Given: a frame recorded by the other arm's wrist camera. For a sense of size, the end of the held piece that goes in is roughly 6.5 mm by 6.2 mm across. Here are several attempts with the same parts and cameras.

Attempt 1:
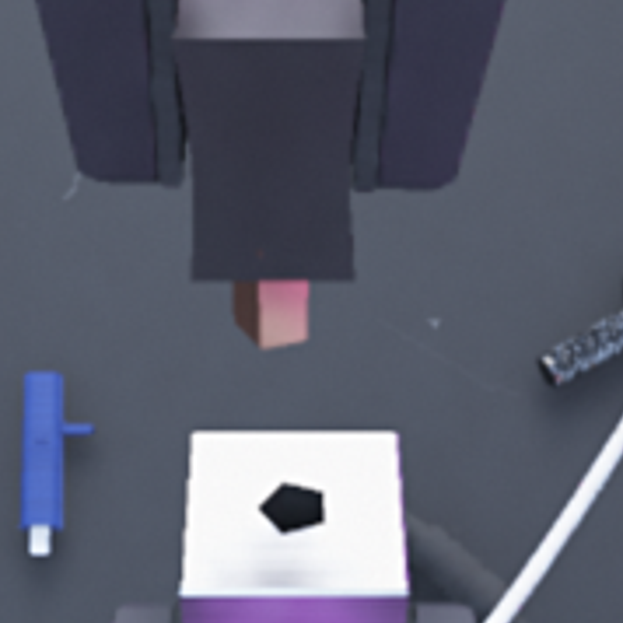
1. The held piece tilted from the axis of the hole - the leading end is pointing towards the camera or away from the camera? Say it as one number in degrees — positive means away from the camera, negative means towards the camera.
-0.5

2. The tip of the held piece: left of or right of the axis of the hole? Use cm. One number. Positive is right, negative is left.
-0.16
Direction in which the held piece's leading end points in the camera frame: [0.00, 0.63, 0.78]
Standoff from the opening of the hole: 1.43 cm

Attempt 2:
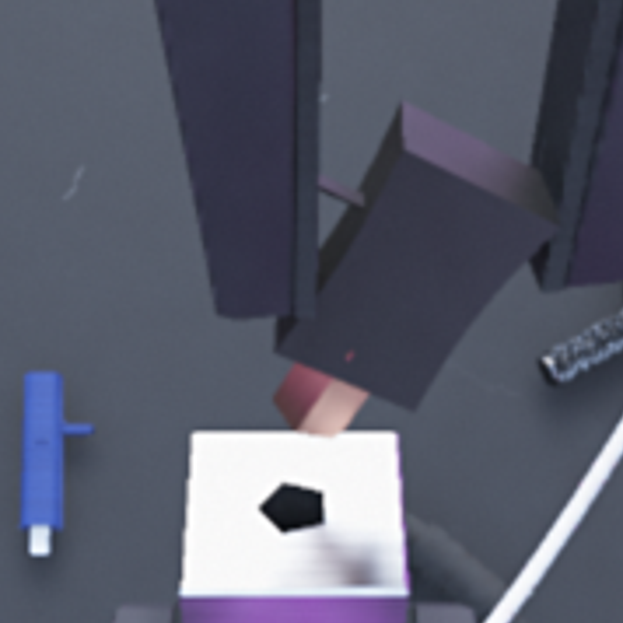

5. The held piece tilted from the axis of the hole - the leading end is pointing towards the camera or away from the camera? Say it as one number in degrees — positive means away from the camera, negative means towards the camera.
-2.3

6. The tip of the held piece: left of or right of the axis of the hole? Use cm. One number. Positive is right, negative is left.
+0.10
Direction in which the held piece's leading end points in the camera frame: [-0.46, 0.58, 0.68]
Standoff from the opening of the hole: 0.84 cm

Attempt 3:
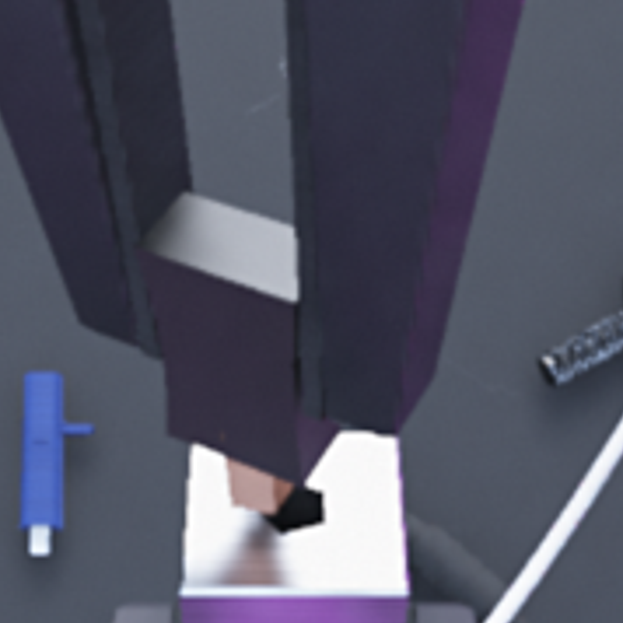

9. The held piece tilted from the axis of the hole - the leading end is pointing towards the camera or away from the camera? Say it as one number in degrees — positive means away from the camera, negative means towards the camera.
+3.2

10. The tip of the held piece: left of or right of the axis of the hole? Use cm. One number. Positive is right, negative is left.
-0.31
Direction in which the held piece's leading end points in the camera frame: [0.04, 0.58, 0.82]
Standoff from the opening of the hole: 0.29 cm

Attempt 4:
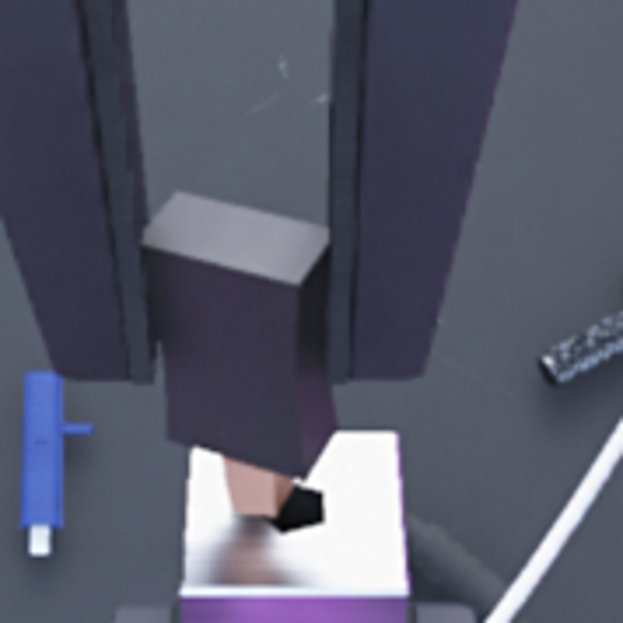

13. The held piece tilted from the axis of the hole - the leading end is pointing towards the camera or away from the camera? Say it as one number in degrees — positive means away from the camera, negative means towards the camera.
-0.6

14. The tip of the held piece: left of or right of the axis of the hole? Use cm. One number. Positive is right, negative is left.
-0.33
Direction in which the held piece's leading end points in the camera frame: [0.04, 0.63, 0.78]
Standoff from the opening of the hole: 0.21 cm
